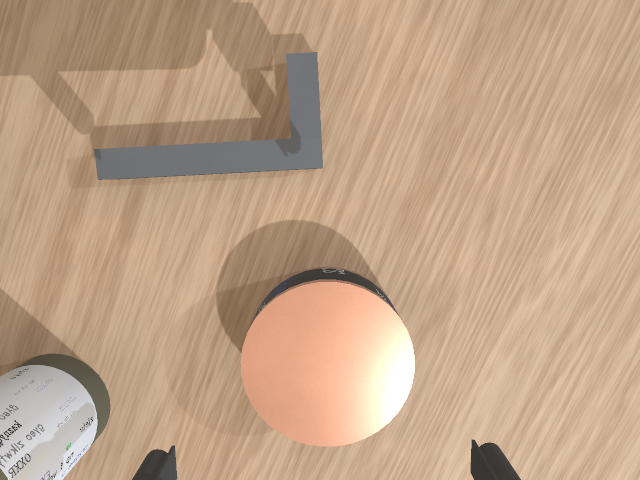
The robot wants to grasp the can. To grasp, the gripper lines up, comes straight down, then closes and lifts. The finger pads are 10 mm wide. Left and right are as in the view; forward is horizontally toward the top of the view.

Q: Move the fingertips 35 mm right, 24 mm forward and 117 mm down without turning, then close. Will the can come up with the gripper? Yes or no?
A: No
